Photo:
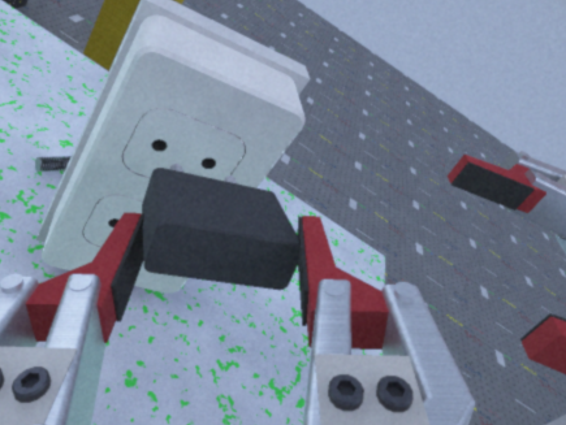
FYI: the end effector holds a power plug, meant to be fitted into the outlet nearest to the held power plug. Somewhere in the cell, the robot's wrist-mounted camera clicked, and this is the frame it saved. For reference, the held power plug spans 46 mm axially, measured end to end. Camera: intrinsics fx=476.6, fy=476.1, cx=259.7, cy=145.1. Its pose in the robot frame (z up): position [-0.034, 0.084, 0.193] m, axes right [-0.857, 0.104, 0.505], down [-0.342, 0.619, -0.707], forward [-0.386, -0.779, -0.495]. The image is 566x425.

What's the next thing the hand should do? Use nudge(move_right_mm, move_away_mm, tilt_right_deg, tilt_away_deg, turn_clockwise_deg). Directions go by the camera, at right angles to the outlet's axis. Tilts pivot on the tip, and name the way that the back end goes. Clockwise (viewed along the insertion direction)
nudge(-6.4, 0.3, -7, 14, 7)

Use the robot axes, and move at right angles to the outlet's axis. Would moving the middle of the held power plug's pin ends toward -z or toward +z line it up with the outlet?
-z

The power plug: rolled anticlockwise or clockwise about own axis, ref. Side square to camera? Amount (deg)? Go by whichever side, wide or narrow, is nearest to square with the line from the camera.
clockwise, 32°

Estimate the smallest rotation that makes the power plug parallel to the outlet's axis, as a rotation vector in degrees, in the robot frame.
[-16, 0, 0]

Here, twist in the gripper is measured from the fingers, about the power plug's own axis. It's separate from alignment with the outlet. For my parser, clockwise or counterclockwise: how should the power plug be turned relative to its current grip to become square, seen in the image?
counterclockwise

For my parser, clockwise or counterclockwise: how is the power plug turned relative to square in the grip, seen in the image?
clockwise

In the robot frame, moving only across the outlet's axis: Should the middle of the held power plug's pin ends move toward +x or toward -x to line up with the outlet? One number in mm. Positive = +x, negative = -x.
5.7

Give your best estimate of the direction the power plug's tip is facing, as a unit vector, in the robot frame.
[0.00, -0.96, -0.27]

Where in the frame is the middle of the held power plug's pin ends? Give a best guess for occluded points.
(203, 174)

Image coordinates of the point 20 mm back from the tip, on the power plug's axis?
(212, 205)

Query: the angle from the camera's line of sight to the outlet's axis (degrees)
39°

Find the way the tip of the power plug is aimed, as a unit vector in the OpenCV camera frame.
[-0.24, -0.40, 0.88]

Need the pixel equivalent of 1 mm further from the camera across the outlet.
2.2

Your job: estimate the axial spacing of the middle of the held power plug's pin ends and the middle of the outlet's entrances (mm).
11.1 mm

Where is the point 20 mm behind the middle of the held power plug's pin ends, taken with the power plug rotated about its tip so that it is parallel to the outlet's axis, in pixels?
(203, 218)

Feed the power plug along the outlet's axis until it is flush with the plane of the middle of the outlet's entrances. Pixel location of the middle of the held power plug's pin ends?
(202, 154)
